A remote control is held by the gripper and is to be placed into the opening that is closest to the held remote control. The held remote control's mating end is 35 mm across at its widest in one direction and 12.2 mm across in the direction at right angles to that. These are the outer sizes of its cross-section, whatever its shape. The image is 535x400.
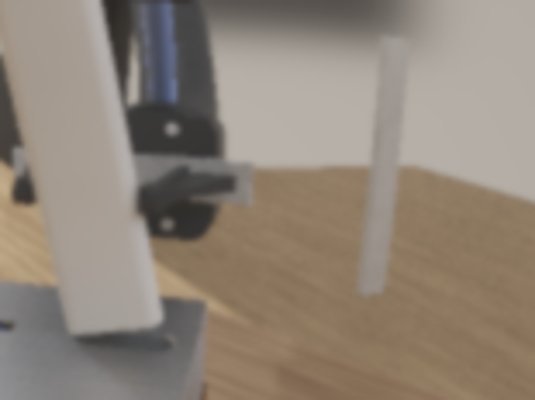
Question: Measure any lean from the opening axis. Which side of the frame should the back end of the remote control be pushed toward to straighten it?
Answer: Right
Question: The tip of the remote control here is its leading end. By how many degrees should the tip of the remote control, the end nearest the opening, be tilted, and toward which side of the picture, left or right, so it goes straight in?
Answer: 12° to the left
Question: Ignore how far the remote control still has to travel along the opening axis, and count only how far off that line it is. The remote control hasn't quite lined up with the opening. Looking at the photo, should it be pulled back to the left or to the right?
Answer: It should be pulled back to the right.
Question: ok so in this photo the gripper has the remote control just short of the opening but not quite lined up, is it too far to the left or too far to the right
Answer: too far to the left
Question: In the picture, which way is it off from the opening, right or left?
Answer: left
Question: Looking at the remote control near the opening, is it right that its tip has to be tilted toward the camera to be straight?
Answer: No
